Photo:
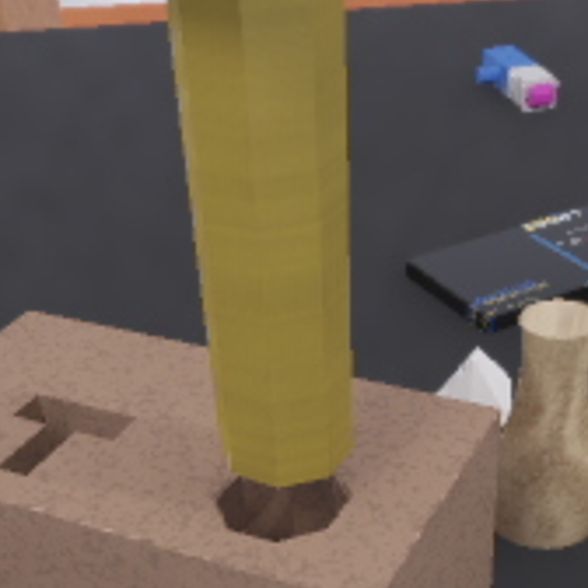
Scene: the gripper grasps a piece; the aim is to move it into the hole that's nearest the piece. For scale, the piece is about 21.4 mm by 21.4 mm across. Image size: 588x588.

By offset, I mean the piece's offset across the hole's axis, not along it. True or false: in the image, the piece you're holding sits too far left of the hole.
False
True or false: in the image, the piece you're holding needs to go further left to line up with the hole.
True
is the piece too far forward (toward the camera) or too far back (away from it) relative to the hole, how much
too far back, 3.5 mm
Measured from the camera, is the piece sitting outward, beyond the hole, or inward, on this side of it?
Outward
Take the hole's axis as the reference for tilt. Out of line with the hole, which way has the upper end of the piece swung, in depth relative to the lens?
Toward the lens
